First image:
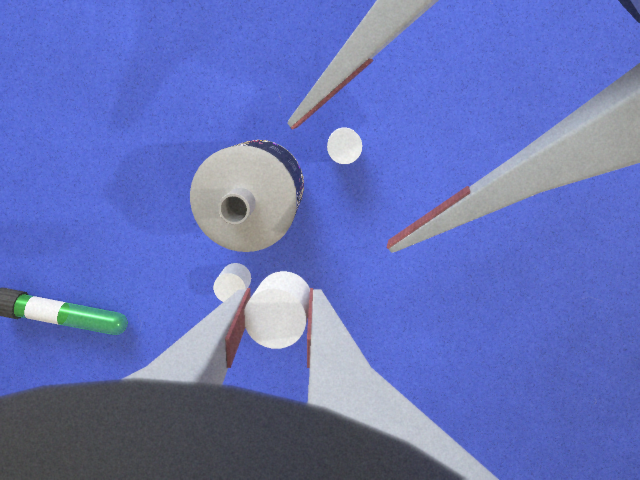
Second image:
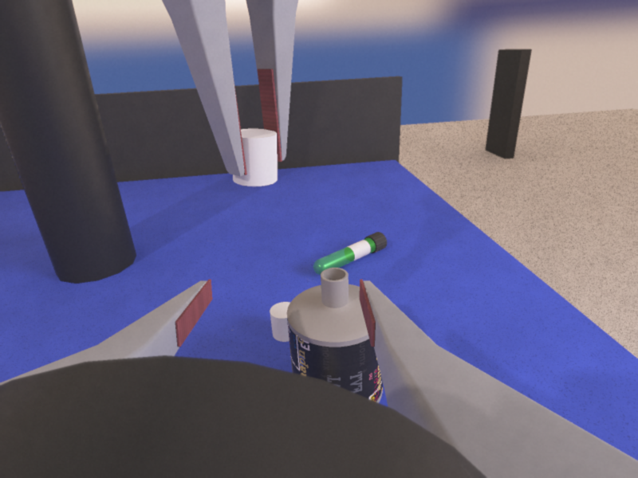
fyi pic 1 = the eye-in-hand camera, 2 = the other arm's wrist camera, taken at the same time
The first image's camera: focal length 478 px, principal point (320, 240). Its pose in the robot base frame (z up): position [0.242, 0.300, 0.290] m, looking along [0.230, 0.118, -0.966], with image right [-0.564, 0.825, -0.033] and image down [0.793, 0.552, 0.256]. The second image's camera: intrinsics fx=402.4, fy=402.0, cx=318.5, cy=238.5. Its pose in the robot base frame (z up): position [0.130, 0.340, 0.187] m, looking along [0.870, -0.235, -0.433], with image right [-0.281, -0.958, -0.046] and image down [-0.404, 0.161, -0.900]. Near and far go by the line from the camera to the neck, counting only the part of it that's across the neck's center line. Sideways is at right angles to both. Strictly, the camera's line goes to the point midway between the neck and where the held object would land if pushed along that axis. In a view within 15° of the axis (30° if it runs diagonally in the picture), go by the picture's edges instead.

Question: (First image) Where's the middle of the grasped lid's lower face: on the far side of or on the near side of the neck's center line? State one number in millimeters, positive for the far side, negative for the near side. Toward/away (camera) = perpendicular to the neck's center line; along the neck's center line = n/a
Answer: 2.5
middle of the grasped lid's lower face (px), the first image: (284, 298)
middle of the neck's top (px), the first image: (233, 209)
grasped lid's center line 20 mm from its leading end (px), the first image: (274, 318)
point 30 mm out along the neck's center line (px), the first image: (217, 224)
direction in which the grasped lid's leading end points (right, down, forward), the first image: [0.08, -0.19, 0.98]
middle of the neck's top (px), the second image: (334, 274)
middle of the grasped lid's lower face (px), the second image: (255, 179)
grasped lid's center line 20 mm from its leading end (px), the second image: (253, 134)
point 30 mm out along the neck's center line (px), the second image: (332, 221)
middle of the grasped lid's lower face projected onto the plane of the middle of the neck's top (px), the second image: (267, 286)
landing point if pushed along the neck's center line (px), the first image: (297, 252)
